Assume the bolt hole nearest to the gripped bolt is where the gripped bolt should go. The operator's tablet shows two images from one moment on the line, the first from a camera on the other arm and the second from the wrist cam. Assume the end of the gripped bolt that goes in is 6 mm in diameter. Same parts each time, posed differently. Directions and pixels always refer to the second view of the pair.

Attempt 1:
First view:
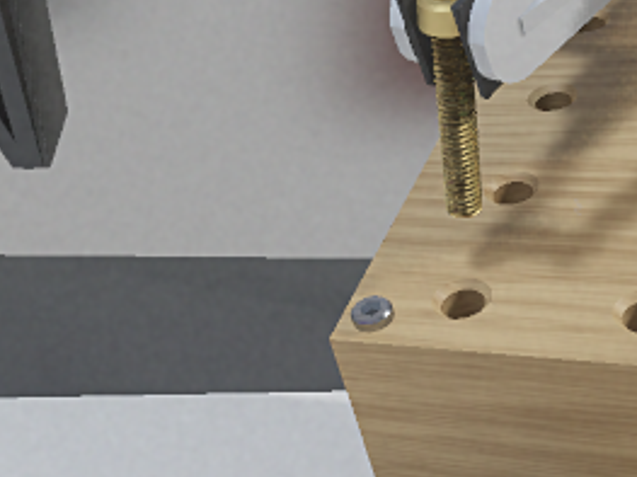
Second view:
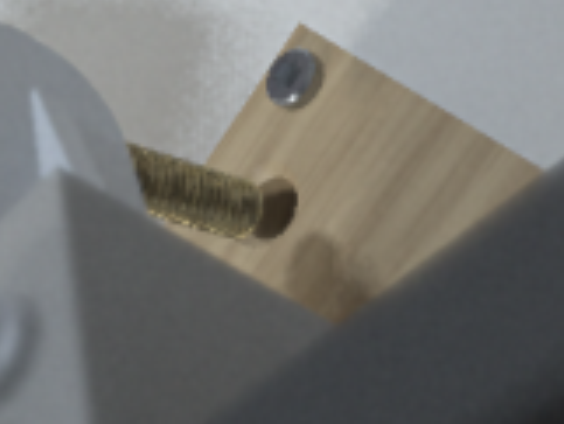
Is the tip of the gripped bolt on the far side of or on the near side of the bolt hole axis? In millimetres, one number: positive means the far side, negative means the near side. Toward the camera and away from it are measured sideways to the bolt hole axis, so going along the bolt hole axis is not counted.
-9.1
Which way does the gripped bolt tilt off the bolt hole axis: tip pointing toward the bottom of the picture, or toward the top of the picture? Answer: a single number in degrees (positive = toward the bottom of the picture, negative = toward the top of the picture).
-7
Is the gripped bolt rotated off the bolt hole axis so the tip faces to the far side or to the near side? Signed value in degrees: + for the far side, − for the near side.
2
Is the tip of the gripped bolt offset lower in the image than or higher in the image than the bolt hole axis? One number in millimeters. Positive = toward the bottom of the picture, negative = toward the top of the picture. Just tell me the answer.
1.5
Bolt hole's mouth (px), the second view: (263, 204)

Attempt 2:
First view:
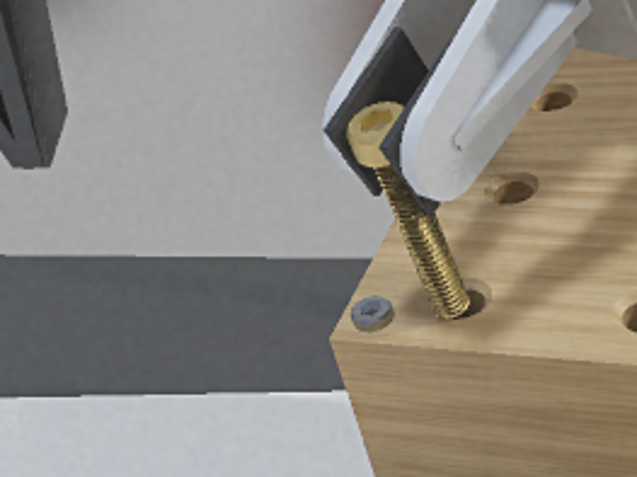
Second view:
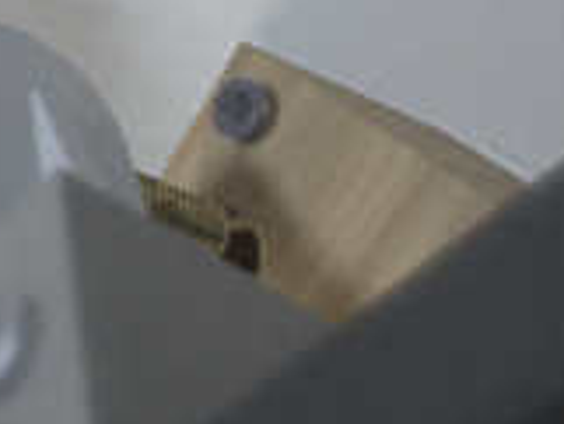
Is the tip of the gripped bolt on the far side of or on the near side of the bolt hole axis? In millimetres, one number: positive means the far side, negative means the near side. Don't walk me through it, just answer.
1.9
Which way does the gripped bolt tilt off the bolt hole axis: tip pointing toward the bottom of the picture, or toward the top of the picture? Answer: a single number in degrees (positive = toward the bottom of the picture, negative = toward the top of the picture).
6
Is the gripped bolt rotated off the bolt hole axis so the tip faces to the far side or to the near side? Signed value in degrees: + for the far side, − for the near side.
-4
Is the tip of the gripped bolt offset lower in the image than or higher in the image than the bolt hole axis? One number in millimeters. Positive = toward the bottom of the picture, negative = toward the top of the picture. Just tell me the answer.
-1.6
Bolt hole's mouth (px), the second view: (222, 255)
